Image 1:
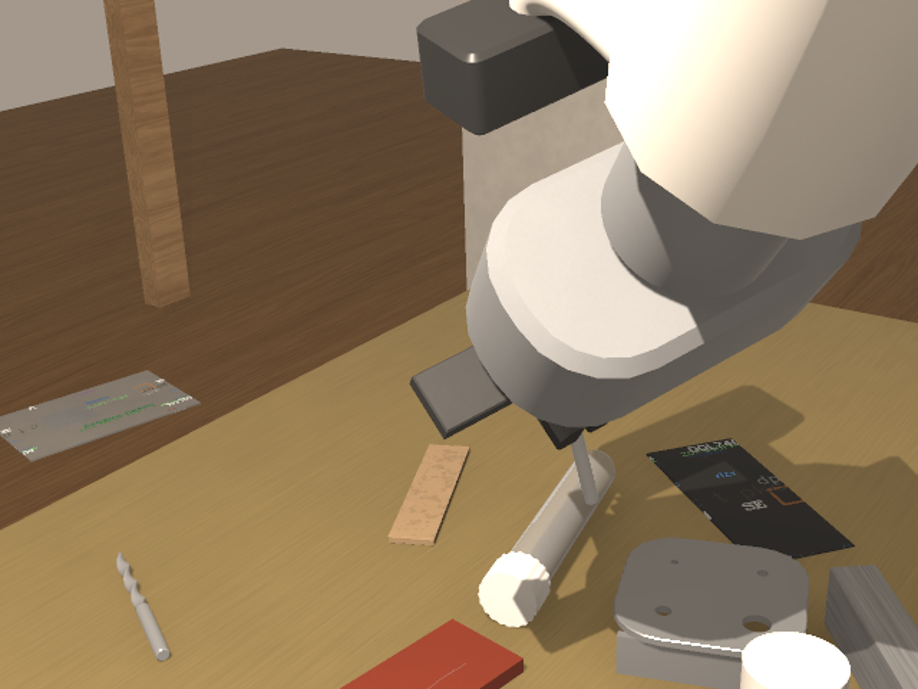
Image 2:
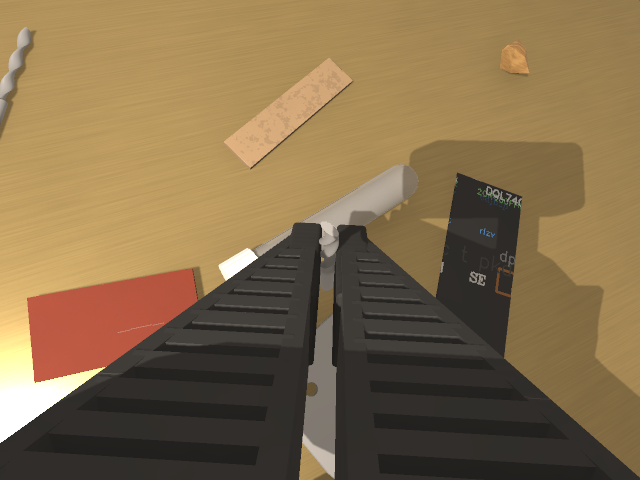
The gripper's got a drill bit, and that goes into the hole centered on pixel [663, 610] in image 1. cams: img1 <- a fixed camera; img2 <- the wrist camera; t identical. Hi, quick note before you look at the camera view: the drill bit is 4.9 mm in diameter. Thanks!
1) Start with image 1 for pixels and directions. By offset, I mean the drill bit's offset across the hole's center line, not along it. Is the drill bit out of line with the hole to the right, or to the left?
left
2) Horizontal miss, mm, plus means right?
-25 mm
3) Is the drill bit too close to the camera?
No.
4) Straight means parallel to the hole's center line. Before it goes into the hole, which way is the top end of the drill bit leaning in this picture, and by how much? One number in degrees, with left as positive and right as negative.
12°
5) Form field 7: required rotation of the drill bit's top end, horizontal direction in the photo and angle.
Right, 12°
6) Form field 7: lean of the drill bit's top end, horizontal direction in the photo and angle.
Left, 12°
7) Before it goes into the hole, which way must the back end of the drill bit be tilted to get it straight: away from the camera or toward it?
The back end must be tilted 8° away from the camera.
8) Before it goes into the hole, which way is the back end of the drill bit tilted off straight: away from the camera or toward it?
The back end is tilted 8° toward the camera.
